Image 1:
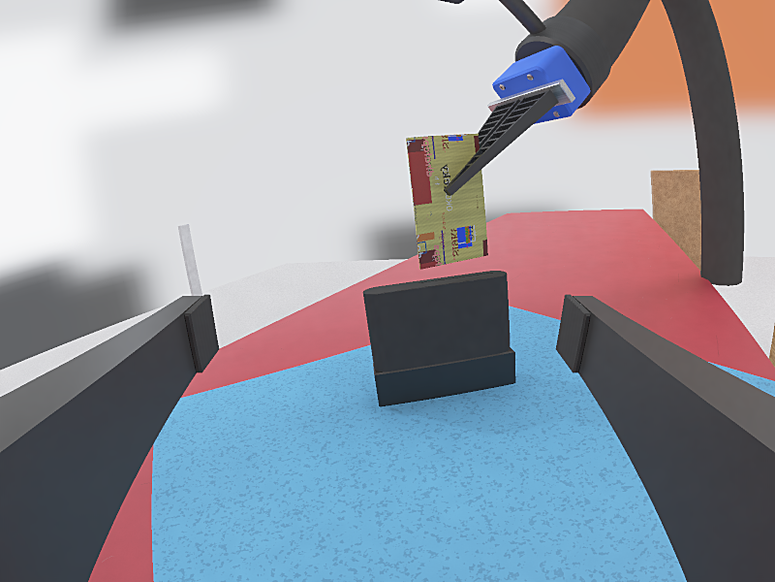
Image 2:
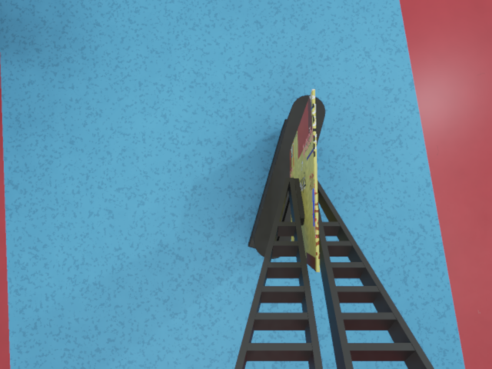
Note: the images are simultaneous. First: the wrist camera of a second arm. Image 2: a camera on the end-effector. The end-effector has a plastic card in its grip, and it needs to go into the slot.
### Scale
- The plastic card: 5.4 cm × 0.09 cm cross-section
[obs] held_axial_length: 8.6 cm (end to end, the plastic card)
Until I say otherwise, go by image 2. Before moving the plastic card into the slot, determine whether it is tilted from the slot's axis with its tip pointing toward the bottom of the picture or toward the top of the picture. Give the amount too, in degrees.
0 deg
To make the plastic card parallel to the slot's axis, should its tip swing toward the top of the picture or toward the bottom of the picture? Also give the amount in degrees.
0 deg
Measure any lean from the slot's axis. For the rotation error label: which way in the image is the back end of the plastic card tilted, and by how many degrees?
Left, 3°
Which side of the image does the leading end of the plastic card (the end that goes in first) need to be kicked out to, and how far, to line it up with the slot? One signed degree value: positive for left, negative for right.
3°
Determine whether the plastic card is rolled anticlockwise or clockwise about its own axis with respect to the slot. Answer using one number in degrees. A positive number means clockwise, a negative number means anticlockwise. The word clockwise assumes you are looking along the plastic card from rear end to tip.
-16
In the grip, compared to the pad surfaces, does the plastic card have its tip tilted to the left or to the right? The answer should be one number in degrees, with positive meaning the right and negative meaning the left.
+3
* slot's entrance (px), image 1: (456, 277)
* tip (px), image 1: (455, 262)
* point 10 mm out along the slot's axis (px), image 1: (455, 263)
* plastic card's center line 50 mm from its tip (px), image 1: (449, 189)
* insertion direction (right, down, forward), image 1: [0.13, 0.96, 0.24]
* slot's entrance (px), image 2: (288, 201)
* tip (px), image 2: (291, 199)
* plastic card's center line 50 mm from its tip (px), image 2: (301, 190)
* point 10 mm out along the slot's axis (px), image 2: (290, 199)
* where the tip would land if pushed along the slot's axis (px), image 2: (288, 201)
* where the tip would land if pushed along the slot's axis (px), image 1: (456, 277)
